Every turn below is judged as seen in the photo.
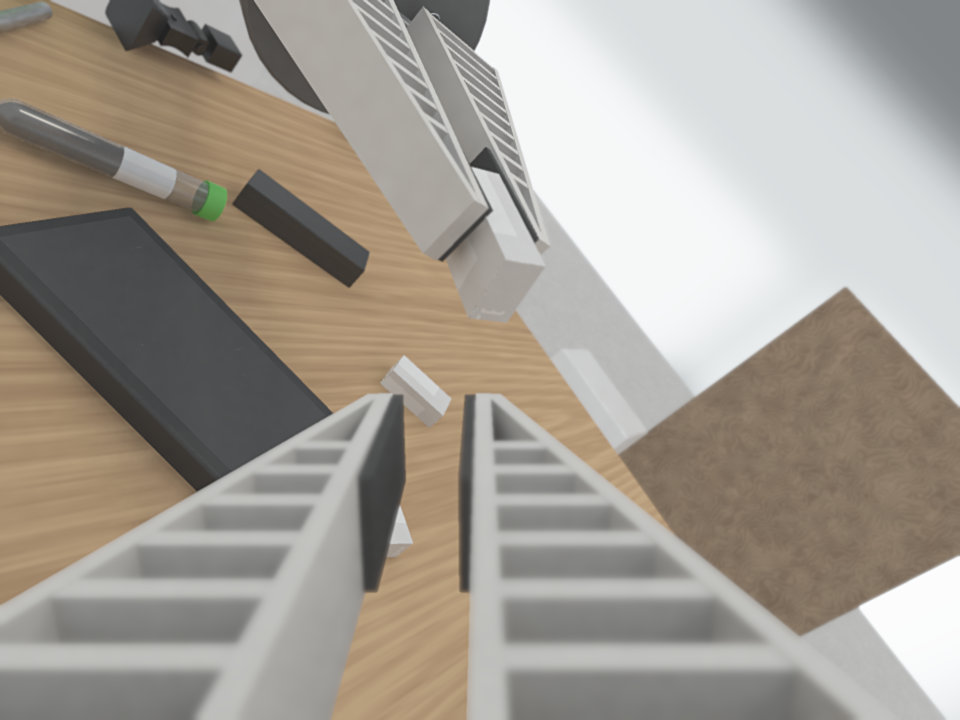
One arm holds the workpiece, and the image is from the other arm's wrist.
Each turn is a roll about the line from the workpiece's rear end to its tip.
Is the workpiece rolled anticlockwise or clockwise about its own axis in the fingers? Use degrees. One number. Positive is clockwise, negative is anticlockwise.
-17.7

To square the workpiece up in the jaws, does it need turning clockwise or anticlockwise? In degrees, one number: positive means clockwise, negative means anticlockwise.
+17.7
